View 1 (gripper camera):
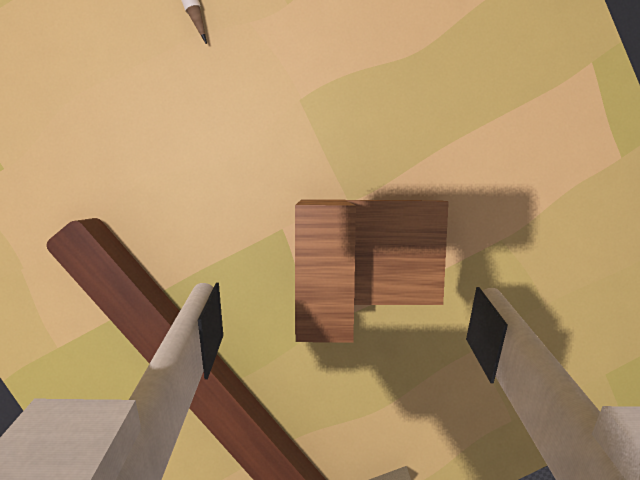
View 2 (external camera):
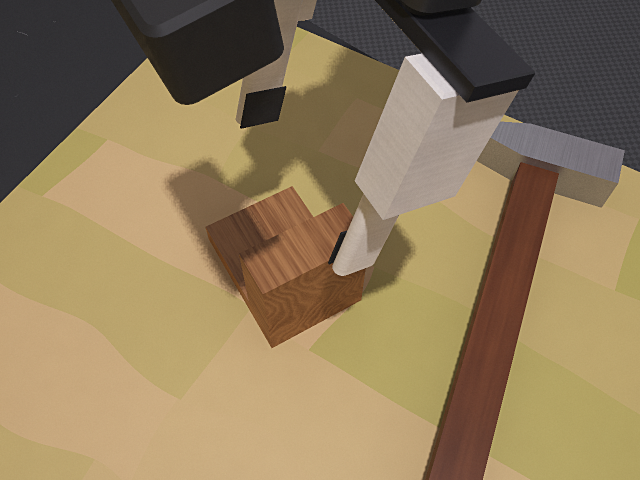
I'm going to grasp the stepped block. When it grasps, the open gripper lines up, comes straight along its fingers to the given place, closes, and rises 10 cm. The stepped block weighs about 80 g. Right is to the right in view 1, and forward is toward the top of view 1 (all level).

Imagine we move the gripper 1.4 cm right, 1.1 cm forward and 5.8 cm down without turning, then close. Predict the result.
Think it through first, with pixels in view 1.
Open fingertips: [283, 246] and [453, 249]
Their height above the table: 4.8 cm
Way in: clear.
The fingers overlap it by 2.1 cm from their tips.
Width at the pads: 2.3 cm
Once gripped, the pads press on it head-on.
Weight: about 80 g
Center of mass: [348, 257]
The pads can hold that.
Answer: It's held firmly, and lifts cleanly.

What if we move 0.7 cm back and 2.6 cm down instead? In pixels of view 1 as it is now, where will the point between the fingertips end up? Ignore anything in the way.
[341, 306]

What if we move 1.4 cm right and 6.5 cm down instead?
[365, 268]

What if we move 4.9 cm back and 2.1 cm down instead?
[341, 420]
